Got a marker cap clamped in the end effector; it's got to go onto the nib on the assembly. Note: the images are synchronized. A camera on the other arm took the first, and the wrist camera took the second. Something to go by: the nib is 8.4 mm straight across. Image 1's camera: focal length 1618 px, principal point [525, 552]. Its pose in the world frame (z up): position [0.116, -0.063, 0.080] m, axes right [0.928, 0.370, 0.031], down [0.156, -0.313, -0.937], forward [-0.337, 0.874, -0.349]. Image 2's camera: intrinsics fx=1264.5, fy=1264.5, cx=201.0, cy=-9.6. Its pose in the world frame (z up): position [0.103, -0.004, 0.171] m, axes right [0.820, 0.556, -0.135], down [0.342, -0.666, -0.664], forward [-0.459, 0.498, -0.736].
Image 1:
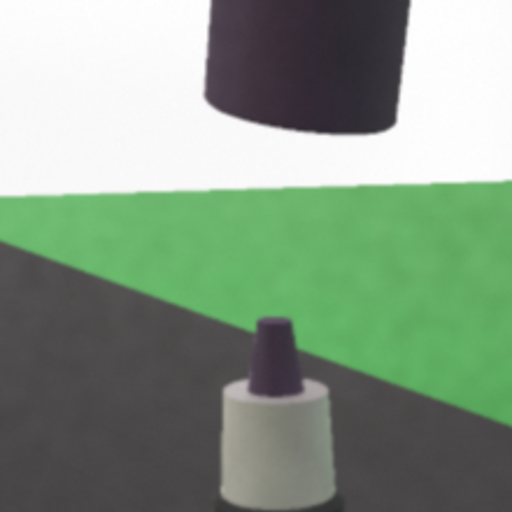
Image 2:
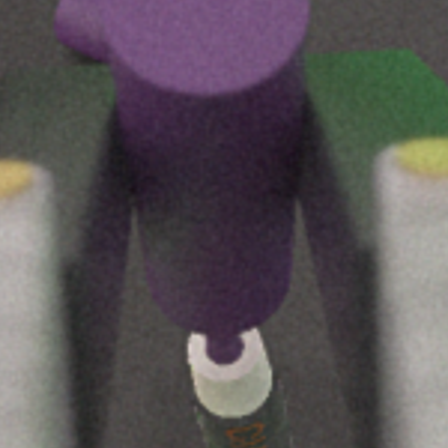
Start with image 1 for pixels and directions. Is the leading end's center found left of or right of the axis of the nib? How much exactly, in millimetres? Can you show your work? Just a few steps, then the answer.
Leading end at [300, 113], nib at [274, 320]
Gap along the axis ≈ 14.8 mm
Pushed straight on, it lands at [304, 326]
Its miss has a component of 29.8 px right
Scale that way ≈ 14.08 px/mm
Offset = 29.8 / 14.08 = 2.1 mm
=> 2.1 mm right

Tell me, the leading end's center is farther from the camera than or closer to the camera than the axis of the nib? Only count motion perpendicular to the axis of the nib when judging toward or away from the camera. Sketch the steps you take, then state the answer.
Image 1: leading end at [300, 113], nib at [274, 320]
Image 2: leading end at [219, 268], nib at [218, 322]
Let g be the gap along the axis, d the offset away from image 1's camera, and s the offset to the right in image 1
s ≈ 2.1 mm
In image 1 it looks 13.9 mm out along the axis: 0.98 g + 0.21 d = 13.9
In image 2 it looks 4.6 mm out along the axis: 0.47 g + 0.84 d - 0.27 s = 4.6
Solving: g = 14.6 mm, d = -2.0 mm
=> closer

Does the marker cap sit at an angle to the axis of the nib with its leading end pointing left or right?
left

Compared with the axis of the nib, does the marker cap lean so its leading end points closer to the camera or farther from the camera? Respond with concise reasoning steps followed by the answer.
If it were straight, the marker cap would be seen about 85° from end-on
It's seen about 79° from end-on
Its upper end leans 85 - 79 = 6° closer to the camera, so its leading end points farther from the camera
=> farther
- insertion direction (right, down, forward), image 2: [0.14, 0.66, 0.74]
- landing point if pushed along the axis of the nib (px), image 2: [237, 343]

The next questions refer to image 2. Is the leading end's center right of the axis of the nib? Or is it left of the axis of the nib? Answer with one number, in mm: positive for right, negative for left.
1.4

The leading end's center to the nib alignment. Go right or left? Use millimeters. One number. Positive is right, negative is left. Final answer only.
-1.4
